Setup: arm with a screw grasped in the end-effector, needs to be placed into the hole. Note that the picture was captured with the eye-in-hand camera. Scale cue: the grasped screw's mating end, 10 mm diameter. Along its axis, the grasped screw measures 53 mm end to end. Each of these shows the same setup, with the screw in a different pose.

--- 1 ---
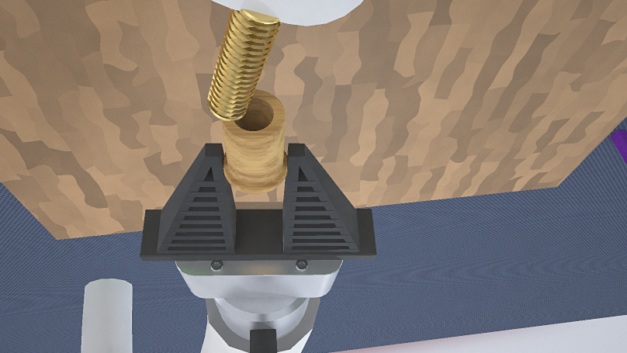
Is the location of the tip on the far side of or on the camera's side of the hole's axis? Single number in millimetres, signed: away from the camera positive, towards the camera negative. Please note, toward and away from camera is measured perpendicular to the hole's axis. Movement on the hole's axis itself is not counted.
1.3
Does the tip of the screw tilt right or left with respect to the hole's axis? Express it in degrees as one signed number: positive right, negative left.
-17
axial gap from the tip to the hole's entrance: 2.3 mm

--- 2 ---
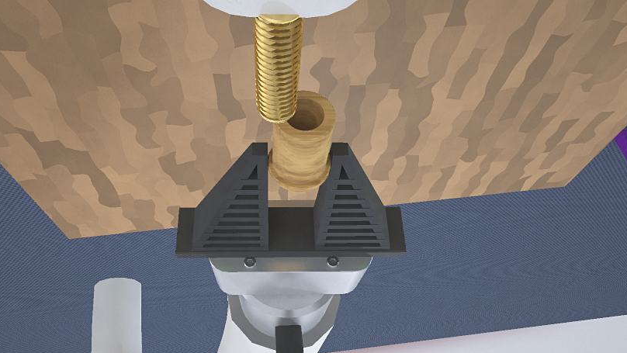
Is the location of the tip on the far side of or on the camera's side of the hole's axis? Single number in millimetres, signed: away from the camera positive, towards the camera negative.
-1.6
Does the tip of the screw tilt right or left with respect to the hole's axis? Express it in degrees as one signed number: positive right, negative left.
0
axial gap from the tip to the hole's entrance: 3.8 mm

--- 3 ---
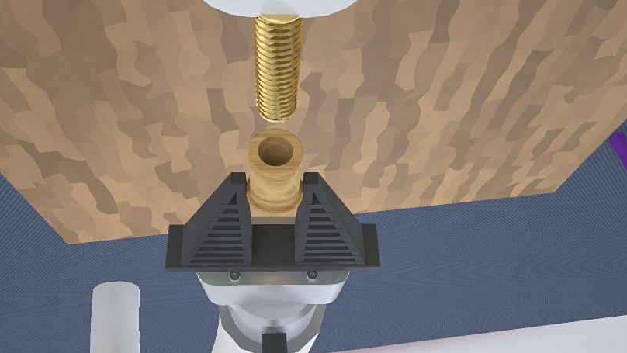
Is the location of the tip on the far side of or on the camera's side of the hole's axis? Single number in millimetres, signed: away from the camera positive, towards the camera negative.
0.0
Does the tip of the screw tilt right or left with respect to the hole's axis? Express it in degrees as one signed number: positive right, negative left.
0
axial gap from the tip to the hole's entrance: 19.0 mm

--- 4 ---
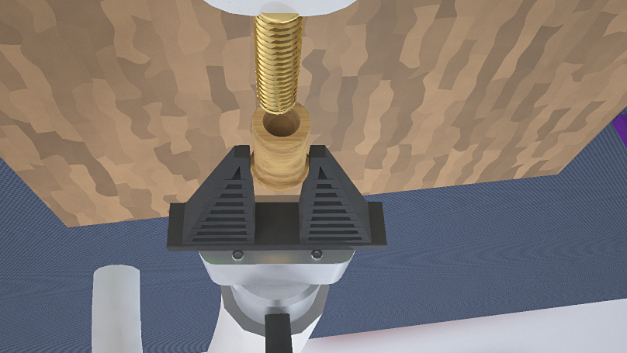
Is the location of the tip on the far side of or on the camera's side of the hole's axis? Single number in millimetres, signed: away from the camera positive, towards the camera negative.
-1.2
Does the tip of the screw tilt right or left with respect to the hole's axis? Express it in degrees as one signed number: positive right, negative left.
0
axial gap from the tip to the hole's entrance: 11.1 mm

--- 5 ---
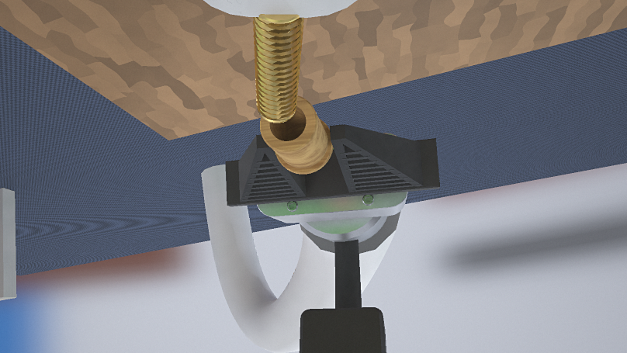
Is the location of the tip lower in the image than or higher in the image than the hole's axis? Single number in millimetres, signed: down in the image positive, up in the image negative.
0.0
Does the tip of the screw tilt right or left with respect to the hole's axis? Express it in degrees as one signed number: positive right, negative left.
-14
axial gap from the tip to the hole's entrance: 12.2 mm

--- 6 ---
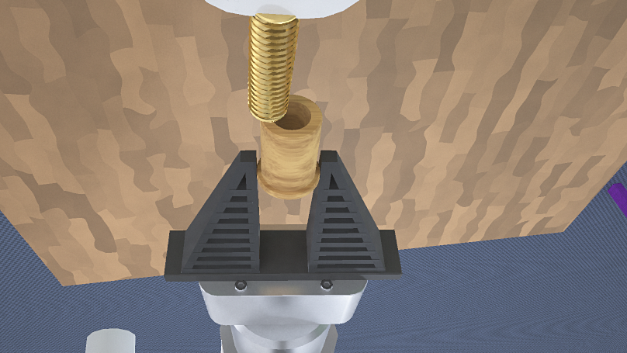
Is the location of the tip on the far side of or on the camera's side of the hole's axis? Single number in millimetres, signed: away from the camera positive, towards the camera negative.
-1.5
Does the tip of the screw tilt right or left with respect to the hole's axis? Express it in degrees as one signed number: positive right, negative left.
-3
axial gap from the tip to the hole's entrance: 4.1 mm

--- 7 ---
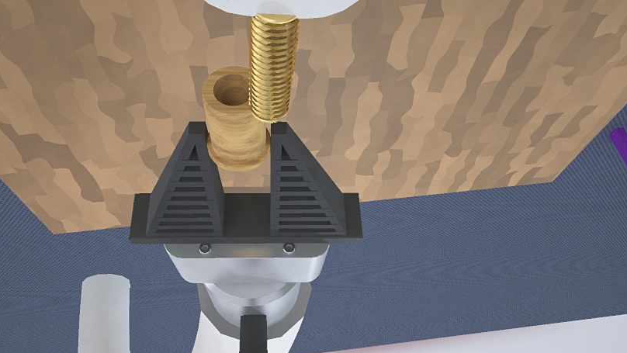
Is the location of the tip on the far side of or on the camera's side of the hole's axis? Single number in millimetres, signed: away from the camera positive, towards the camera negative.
-6.4
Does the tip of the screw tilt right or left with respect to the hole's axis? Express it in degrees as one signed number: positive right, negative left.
-3
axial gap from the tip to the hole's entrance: 0.4 mm

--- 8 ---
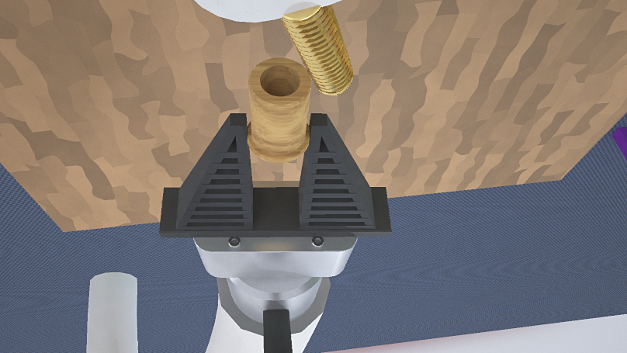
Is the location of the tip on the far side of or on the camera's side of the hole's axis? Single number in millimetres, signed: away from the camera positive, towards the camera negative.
-0.2
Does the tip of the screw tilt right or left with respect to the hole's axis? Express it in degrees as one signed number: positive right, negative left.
19
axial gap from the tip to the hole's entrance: 3.0 mm
